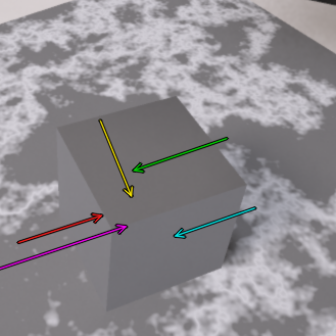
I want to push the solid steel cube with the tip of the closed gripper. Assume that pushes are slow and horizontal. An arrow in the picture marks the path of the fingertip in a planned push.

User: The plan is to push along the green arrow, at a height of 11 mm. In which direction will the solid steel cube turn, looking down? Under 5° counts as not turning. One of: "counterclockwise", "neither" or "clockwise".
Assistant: counterclockwise

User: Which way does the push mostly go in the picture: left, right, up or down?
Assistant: left

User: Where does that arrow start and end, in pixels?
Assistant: From [226, 138] to [134, 170]
